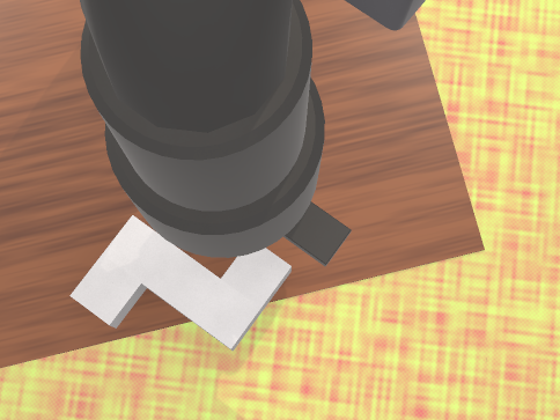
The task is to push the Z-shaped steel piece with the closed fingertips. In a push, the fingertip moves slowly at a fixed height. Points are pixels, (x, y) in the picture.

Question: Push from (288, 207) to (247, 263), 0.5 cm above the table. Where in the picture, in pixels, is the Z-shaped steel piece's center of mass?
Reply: (183, 283)

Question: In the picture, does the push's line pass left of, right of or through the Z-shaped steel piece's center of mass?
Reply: Right of it

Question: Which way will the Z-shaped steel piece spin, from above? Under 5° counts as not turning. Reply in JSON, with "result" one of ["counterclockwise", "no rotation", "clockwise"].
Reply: {"result": "clockwise"}
